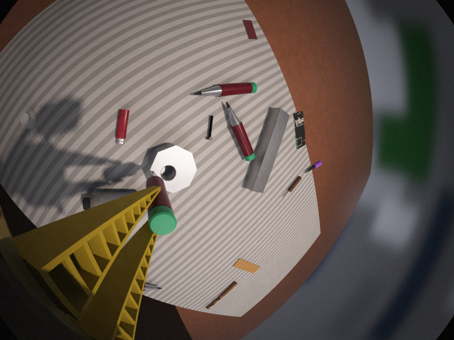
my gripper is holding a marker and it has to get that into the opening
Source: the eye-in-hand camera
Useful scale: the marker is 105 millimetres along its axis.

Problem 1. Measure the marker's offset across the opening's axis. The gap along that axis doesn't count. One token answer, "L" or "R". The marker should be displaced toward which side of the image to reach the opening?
R
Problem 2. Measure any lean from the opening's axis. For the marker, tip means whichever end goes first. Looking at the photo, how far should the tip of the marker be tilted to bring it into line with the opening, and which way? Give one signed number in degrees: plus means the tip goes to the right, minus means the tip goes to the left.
-5°
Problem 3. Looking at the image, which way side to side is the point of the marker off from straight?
Right
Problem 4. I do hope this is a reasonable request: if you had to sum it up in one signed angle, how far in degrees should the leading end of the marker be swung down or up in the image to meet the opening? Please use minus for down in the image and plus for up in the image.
-3°
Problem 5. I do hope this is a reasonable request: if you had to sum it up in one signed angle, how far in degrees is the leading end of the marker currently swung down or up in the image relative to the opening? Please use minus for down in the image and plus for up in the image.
+3°
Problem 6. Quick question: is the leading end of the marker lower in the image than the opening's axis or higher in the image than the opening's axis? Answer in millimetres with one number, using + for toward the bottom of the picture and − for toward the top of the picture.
-5.3
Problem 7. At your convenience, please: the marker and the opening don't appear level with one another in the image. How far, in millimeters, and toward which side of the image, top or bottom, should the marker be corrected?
Toward the bottom, 5.3 mm
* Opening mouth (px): (168, 173)
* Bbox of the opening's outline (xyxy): [161, 165, 175, 180]
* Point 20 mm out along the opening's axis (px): (172, 178)
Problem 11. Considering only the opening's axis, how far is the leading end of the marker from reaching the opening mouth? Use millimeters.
Hard to tell at this size: about 0 to 13 mm. A closer look would help.
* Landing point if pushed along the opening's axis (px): (152, 171)
